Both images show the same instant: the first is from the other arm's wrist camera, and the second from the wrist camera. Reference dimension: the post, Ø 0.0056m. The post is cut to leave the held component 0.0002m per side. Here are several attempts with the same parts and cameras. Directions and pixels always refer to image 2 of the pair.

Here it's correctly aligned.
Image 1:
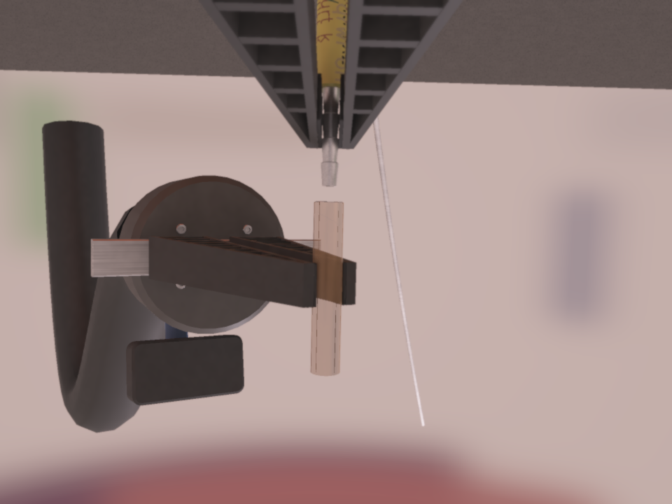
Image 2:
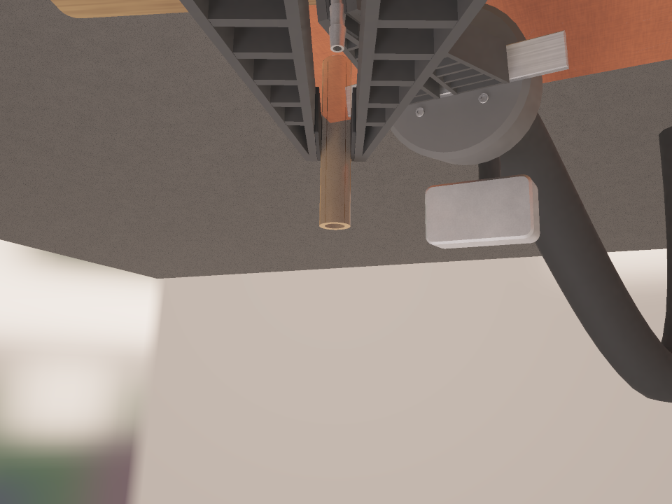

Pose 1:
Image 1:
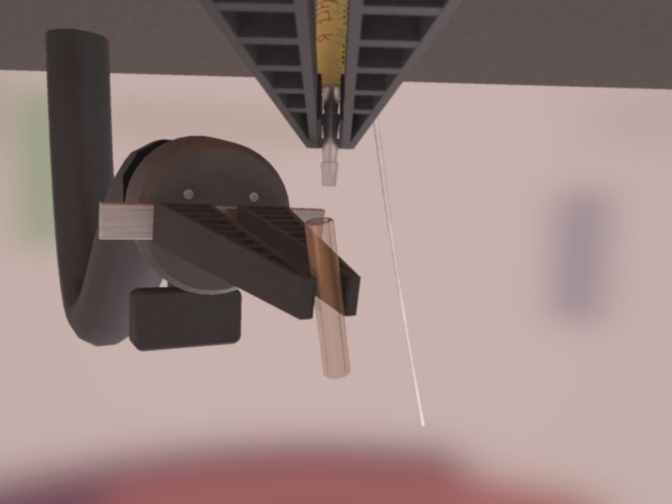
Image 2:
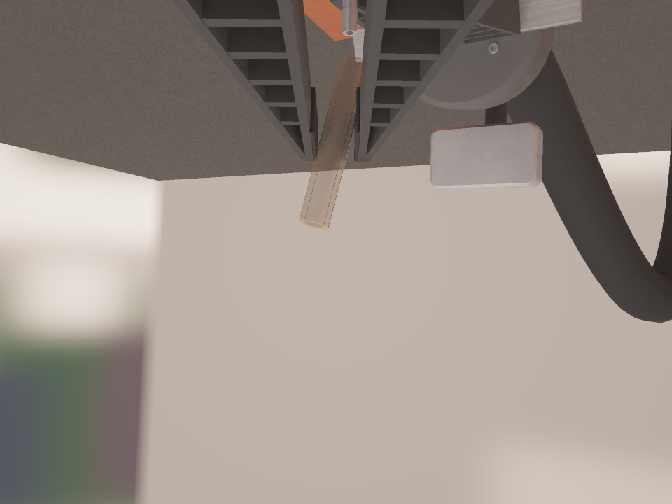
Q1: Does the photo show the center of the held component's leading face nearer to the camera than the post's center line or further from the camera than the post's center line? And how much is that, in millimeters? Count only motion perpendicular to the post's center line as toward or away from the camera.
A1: nearer, 2.8 mm
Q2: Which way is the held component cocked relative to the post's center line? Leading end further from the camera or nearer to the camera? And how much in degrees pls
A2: further, 9°
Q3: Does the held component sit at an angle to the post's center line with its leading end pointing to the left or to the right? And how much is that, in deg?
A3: right, 13°
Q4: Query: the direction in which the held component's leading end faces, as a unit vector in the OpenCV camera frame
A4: [0.24, -0.96, 0.16]

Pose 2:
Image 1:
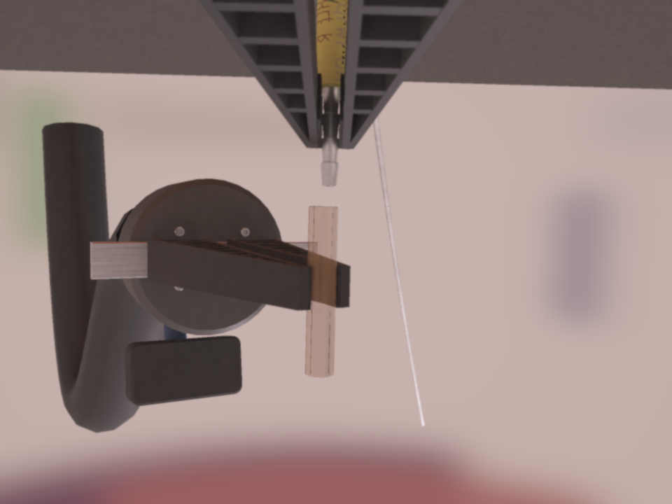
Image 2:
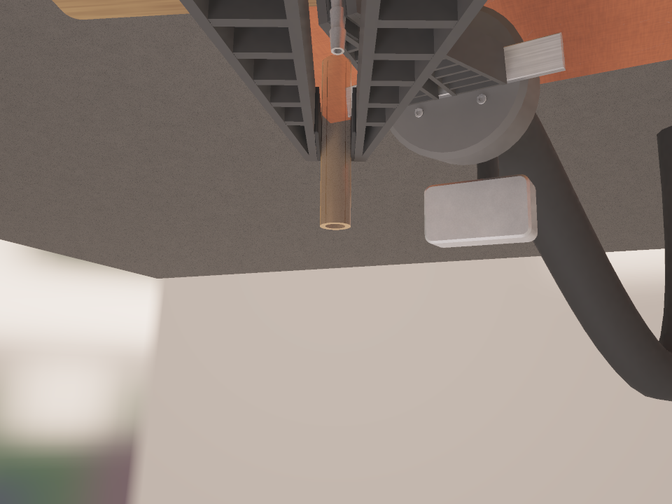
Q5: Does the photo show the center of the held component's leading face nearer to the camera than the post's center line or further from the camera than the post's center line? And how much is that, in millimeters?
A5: nearer, 4.0 mm
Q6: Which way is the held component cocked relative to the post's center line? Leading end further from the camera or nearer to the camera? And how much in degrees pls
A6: 0°
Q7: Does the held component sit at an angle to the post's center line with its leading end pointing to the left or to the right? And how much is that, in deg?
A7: 0°
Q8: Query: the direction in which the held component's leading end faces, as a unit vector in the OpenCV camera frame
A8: [0.01, -0.98, 0.19]

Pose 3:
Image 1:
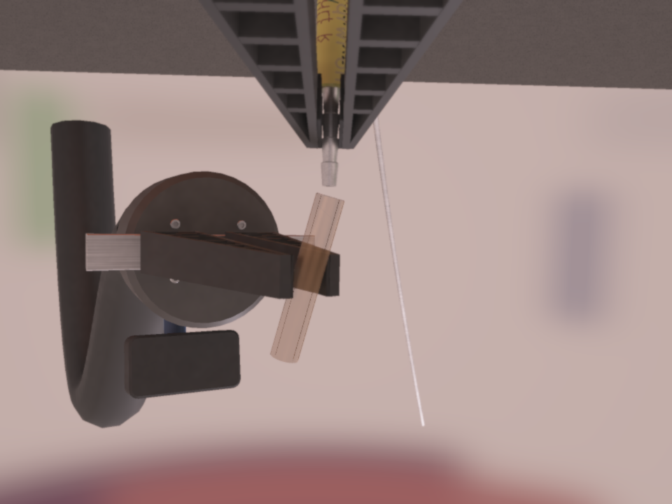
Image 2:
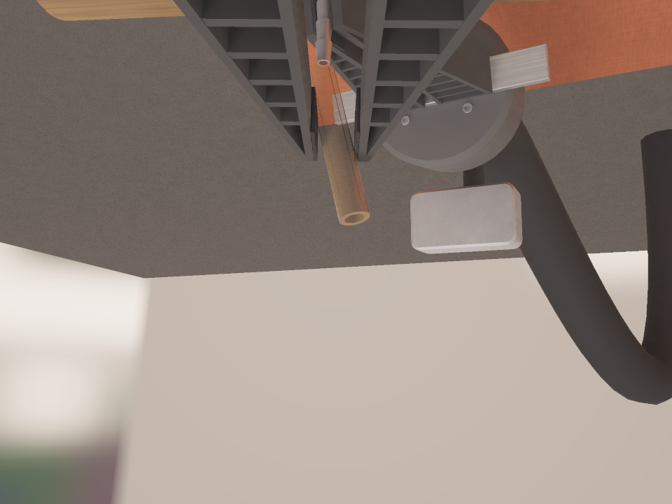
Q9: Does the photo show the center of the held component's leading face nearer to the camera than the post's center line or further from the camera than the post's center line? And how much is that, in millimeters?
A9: nearer, 0.9 mm
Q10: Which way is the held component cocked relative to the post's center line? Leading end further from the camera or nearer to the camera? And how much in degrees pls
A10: further, 9°
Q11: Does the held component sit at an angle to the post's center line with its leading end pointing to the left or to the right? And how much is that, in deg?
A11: left, 12°
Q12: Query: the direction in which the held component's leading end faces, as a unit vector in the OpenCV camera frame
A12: [-0.20, -0.92, 0.34]
